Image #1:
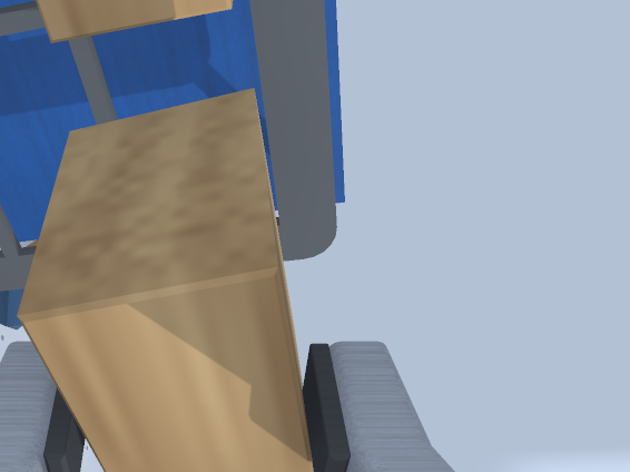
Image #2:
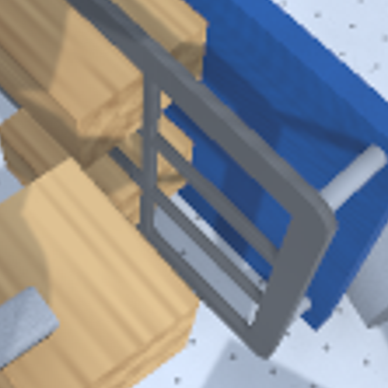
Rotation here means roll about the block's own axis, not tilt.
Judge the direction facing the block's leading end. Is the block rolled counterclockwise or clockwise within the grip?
Clockwise
